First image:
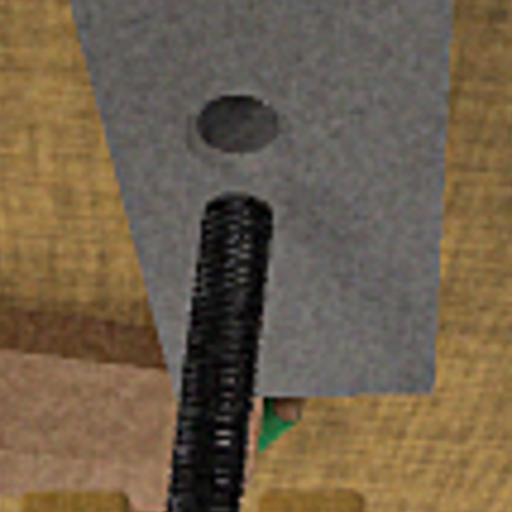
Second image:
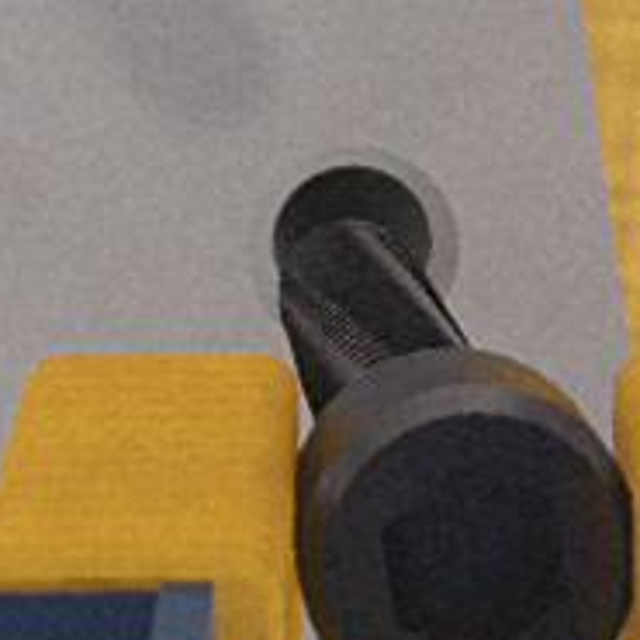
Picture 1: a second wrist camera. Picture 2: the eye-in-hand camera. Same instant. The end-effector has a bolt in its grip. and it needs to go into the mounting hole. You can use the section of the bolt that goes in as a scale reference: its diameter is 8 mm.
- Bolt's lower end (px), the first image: [239, 212]
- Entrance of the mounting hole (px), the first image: [238, 135]
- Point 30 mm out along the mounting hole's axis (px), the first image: [225, 363]
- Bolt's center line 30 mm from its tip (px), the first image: [208, 465]
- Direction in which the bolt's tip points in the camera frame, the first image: [0.12, -0.95, 0.30]
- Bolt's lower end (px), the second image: [349, 290]
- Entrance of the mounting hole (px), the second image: [352, 250]
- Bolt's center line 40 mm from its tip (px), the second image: [445, 499]
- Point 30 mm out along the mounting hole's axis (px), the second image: [377, 444]
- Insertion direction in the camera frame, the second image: [-0.05, -0.17, 0.98]
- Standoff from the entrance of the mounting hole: 0.0099 m
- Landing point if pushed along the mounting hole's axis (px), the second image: [342, 236]
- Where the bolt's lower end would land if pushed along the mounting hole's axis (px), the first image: [242, 141]
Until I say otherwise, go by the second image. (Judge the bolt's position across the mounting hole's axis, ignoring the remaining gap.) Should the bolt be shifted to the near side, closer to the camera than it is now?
No
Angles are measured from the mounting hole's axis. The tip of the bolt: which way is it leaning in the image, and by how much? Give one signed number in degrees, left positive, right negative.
4°
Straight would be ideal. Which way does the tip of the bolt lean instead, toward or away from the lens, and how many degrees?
Away from the lens, 6°
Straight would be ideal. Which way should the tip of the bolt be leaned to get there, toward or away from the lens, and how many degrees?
Toward the lens, 6°
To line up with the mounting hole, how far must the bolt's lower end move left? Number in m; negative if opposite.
-0.0005
